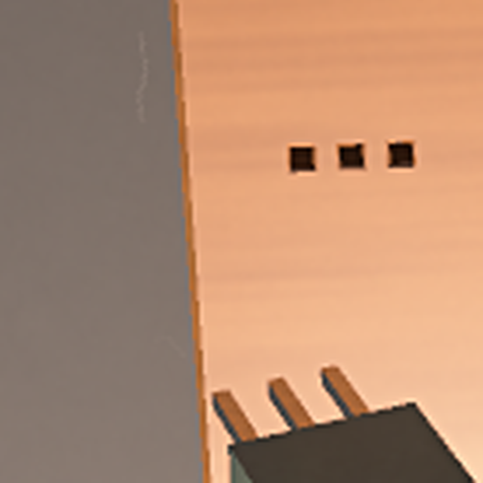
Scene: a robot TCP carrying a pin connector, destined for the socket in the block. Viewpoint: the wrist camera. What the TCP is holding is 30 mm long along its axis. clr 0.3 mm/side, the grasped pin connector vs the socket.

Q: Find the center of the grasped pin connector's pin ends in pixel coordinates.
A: [275, 386]

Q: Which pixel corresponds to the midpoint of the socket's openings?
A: [351, 156]

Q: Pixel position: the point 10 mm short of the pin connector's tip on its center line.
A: [331, 470]

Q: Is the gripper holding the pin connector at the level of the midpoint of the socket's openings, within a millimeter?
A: No

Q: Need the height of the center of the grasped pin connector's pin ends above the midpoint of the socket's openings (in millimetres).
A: 26.2

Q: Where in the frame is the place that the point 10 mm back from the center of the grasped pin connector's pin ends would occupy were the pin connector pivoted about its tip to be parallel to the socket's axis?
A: [266, 481]

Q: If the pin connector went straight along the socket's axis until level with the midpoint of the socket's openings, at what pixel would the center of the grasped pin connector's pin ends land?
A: [293, 185]

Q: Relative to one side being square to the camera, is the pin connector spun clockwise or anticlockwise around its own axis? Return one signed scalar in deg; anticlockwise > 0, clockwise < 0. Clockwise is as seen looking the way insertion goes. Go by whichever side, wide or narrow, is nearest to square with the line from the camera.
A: -28.3

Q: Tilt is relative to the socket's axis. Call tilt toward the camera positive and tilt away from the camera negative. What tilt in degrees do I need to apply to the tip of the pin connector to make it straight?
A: +2.8°

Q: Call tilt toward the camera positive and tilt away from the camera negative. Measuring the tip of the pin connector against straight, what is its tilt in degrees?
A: -2.8°

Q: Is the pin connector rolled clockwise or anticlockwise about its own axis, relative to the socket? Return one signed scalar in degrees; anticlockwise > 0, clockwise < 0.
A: -2.1

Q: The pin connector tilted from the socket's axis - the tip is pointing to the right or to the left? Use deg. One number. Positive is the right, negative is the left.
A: -21.7

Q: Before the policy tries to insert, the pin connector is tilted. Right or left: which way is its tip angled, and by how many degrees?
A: Left, 21.7 degrees

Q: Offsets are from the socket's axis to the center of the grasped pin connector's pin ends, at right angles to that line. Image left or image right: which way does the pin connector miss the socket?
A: Image left

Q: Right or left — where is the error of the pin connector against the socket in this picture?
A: Left

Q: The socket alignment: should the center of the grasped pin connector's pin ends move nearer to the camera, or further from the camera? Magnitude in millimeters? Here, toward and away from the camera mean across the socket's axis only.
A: 2.5 mm nearer

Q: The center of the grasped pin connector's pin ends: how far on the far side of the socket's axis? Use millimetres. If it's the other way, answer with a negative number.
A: 2.5

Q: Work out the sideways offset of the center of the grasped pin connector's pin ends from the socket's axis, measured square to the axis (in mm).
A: 4.7
